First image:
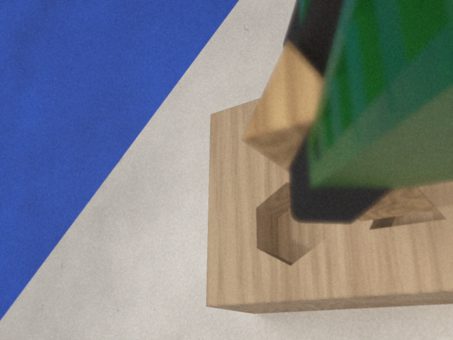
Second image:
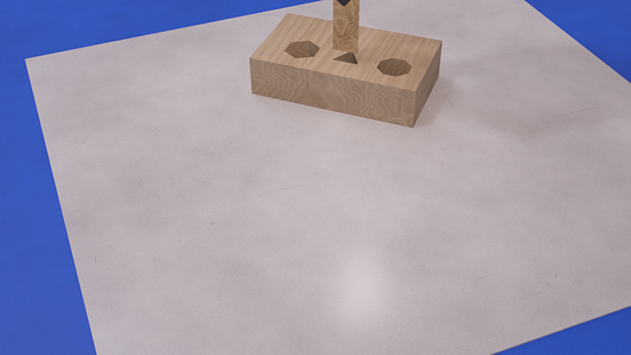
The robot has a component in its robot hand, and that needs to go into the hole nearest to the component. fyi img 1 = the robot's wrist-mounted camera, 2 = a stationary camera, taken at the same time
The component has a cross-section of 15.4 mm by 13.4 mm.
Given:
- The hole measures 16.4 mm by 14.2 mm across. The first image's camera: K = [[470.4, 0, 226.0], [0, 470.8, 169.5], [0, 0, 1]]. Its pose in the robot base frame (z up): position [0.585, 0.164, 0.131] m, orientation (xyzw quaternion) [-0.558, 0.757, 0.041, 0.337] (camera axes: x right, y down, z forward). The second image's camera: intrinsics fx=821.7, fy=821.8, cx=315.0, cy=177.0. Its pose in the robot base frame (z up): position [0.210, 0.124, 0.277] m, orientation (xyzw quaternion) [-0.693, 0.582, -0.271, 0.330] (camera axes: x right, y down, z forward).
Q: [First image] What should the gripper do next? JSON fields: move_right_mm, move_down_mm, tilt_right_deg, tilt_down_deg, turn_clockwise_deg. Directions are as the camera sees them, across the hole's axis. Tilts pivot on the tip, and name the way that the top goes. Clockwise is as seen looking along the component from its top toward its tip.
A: {"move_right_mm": -0.1, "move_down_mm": -0.1, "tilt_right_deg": 0, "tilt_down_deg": 0, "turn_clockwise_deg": 0}
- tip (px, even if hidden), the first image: (395, 196)
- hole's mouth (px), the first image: (403, 204)
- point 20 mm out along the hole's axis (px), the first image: (375, 177)
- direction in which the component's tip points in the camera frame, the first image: [0.55, 0.31, 0.77]
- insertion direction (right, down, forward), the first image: [0.56, 0.31, 0.77]
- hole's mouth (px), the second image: (347, 58)
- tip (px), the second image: (347, 48)
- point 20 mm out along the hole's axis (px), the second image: (348, 27)
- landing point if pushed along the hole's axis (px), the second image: (347, 58)
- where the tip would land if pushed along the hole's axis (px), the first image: (403, 204)
